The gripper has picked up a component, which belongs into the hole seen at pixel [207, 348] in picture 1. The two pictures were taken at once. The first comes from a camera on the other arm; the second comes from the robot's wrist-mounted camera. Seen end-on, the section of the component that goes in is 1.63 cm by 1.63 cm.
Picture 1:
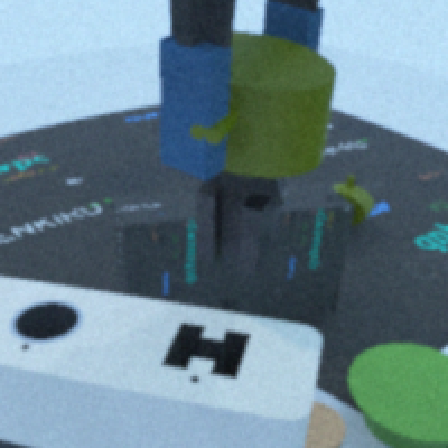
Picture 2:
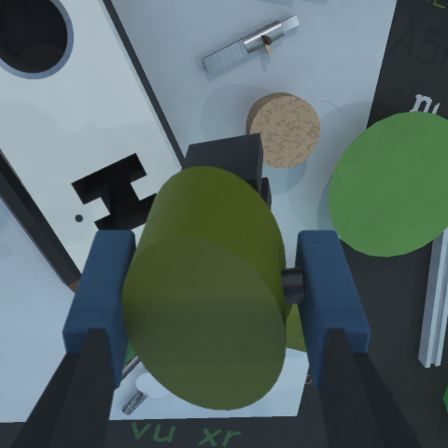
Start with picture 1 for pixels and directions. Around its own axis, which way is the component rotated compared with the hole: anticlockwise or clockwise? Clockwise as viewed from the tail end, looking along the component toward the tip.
Clockwise
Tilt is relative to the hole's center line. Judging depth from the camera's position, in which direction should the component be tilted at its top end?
Away from the camera's position
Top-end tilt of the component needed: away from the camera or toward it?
The top end needs tilting 17° away from the camera.
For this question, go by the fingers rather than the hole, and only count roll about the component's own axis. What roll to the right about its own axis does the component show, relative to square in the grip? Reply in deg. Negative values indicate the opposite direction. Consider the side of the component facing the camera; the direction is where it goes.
+12
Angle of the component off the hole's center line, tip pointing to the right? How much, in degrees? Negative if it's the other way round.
+1
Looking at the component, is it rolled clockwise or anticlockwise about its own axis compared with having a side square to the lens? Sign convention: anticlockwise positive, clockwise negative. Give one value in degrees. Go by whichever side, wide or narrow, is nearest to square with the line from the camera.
-20
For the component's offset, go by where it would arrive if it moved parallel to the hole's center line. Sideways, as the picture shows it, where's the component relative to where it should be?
Too far right
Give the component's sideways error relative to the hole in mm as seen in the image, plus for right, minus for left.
+6 mm
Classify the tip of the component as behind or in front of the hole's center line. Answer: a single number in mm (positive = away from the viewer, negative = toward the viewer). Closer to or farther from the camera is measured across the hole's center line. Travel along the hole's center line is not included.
+28
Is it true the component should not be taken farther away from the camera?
Yes
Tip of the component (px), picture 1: [237, 248]
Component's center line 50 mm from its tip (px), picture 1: [247, 83]
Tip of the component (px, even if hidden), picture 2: [231, 169]
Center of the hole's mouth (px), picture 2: [120, 198]
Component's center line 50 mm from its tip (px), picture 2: [209, 307]
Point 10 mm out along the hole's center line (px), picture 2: [120, 213]
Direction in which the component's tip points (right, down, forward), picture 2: [0.10, -0.61, 0.79]
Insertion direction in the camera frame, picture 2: [-0.16, -0.48, 0.86]
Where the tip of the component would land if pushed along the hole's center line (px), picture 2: [222, 154]
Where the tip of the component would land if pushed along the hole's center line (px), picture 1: [235, 288]
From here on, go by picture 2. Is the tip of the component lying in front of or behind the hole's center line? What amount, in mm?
In front, 4 mm
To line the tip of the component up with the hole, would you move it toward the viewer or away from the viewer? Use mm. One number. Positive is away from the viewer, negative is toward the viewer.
+4
